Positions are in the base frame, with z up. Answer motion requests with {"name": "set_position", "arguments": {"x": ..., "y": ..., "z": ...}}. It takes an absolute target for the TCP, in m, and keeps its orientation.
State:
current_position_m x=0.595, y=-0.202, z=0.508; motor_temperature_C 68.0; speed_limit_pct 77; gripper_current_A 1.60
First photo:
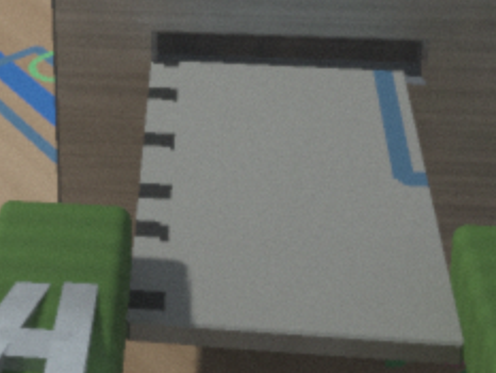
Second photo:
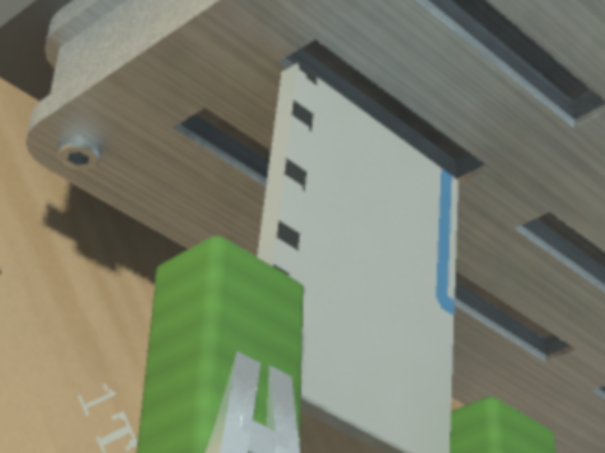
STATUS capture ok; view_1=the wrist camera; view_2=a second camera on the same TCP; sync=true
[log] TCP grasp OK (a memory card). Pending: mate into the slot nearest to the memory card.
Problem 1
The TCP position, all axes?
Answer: x=0.595, y=-0.202, z=0.508
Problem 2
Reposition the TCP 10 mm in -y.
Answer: {"name": "set_position", "arguments": {"x": 0.595, "y": -0.212, "z": 0.508}}
